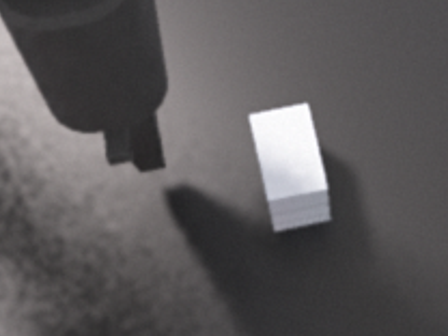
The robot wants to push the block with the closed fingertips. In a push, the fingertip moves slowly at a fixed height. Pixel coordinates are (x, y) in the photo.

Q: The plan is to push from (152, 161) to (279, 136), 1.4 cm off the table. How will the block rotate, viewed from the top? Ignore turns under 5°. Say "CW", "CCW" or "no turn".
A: CW
